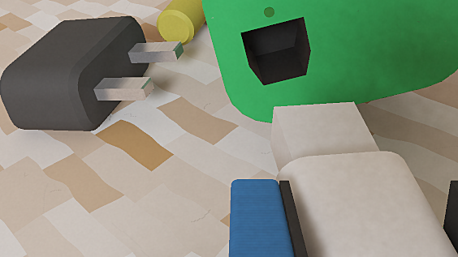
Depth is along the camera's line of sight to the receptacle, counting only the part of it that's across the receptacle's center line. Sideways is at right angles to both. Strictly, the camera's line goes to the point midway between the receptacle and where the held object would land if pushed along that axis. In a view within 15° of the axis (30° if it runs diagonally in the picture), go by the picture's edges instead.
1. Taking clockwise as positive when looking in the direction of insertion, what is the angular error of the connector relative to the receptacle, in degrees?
15°
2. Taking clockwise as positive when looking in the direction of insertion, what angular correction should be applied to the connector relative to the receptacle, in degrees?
-15°
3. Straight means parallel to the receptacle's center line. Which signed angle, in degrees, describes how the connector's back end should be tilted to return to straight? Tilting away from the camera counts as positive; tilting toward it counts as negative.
-9°
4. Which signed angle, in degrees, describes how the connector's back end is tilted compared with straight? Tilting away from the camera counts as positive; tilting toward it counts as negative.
+9°
